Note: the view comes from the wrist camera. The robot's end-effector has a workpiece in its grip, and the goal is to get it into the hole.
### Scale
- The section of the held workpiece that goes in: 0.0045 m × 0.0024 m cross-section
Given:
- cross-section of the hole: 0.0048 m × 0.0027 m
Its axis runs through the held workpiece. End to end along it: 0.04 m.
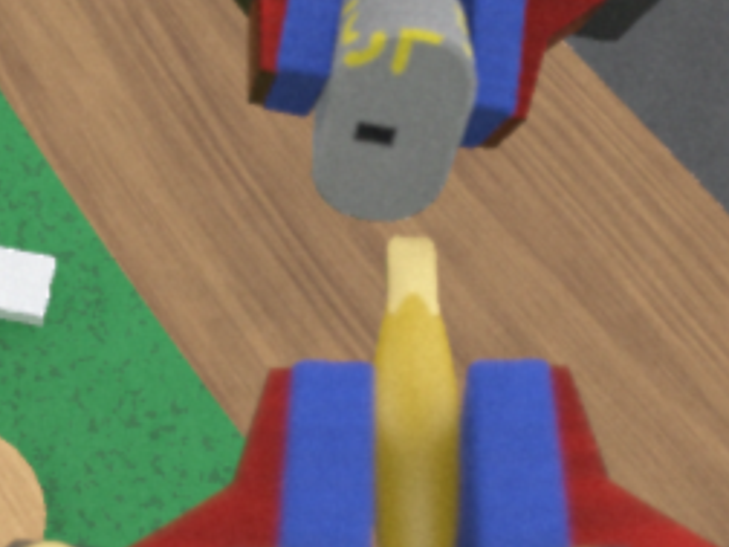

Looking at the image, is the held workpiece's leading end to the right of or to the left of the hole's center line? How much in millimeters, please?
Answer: right, 3 mm
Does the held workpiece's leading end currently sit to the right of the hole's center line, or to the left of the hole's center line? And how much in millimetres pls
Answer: right, 3 mm
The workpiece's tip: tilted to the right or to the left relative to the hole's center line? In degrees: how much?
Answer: right, 2 degrees
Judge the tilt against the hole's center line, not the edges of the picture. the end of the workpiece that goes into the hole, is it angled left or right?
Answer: right
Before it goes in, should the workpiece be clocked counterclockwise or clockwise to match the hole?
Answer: clockwise
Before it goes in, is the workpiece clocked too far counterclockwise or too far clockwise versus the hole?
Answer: counterclockwise
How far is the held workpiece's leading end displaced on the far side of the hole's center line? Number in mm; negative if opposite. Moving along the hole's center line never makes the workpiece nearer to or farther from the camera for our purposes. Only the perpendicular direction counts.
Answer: -2
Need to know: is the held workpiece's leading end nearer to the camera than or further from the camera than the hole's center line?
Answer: nearer
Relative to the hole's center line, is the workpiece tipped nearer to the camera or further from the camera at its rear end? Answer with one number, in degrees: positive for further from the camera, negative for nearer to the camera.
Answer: 8
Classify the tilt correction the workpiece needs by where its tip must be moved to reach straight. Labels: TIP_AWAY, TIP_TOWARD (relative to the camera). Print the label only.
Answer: TIP_AWAY
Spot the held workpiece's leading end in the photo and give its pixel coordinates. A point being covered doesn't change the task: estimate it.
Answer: (410, 242)
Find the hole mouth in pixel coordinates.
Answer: (375, 134)
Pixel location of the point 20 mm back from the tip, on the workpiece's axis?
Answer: (414, 402)
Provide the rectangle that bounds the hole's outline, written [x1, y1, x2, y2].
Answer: [352, 120, 397, 147]
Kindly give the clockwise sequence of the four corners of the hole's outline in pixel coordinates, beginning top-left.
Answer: (357, 120), (397, 128), (391, 147), (352, 139)
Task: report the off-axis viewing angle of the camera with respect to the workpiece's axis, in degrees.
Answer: 46 degrees
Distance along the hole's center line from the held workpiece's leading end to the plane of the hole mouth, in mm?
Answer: 23 mm
